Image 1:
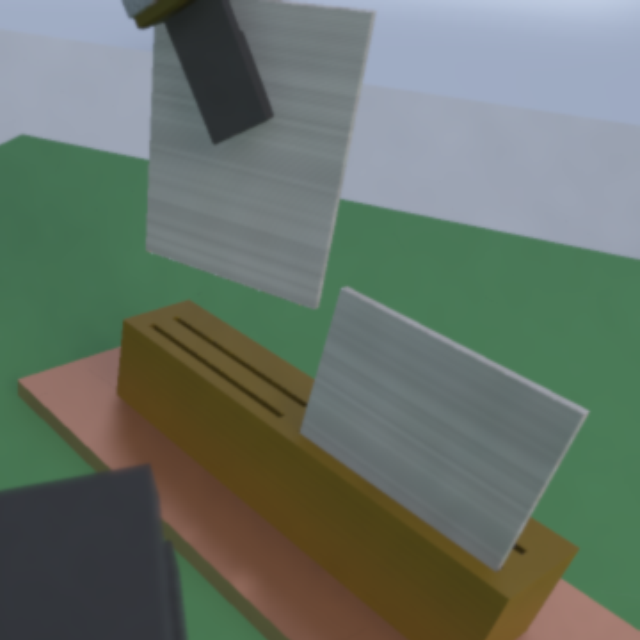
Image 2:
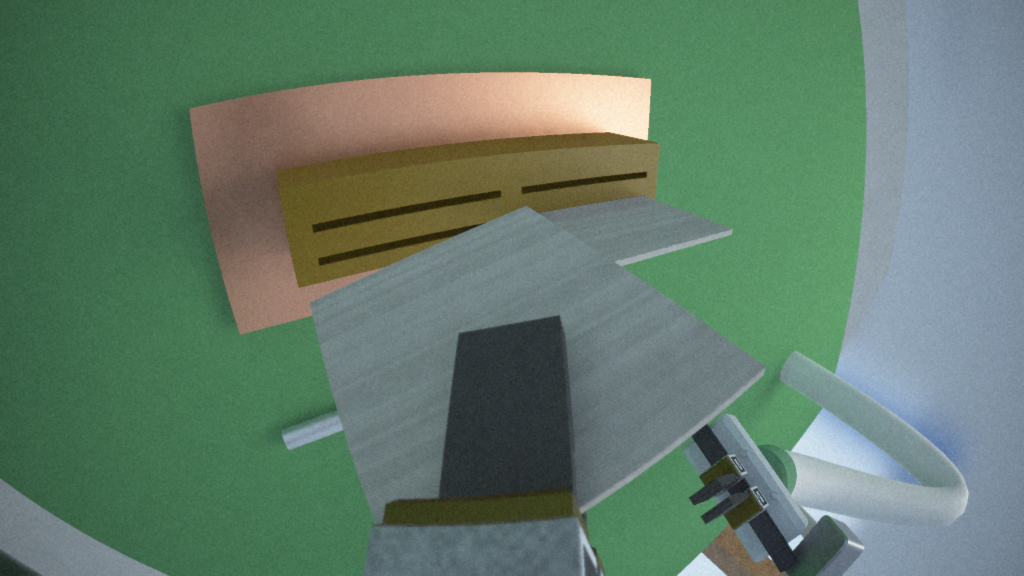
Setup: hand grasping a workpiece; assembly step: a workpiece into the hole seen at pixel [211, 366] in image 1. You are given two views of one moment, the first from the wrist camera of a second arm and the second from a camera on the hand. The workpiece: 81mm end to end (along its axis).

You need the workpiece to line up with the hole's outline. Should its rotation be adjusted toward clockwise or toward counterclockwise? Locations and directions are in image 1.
It should be adjusted toward clockwise.
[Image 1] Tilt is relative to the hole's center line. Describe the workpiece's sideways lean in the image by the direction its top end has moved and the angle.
Left, 4°
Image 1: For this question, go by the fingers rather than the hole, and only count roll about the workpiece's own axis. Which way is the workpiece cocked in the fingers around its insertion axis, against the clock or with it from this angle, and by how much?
With the clock, 6°
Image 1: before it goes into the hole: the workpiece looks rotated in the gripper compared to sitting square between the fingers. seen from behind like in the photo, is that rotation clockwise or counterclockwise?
clockwise
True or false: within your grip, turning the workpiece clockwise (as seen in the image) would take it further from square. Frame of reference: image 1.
True
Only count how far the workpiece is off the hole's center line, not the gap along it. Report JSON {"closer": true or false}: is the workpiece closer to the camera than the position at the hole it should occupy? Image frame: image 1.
{"closer": false}
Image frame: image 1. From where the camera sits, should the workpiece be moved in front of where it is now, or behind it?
in front
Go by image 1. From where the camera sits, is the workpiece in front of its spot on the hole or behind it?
behind
